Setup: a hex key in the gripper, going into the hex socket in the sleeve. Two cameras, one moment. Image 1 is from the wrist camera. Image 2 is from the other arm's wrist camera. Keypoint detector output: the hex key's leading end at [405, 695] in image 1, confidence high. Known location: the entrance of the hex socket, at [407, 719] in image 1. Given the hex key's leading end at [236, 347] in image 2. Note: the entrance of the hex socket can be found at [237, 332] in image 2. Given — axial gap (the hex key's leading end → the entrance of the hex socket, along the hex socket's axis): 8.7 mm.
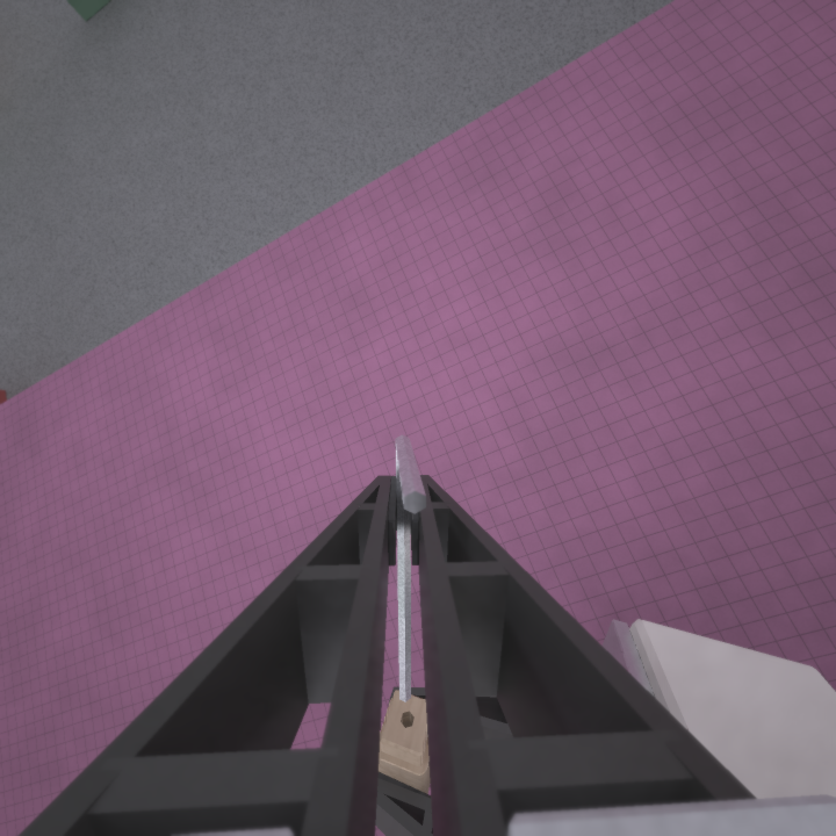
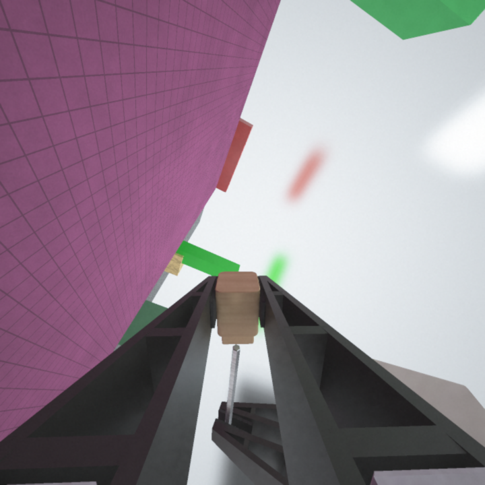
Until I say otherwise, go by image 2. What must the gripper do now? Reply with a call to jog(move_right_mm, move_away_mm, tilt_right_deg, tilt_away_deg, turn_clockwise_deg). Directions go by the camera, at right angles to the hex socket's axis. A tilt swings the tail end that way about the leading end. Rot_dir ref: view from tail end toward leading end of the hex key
jog(0.6, -0.9, 5, -2, 22)
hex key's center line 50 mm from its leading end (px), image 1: [403, 531]
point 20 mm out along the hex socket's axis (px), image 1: [407, 670]
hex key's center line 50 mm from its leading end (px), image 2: [228, 417]
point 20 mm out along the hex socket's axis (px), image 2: [237, 368]
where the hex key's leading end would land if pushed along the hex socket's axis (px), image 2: [236, 331]
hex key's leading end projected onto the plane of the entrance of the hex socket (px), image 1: [405, 715]
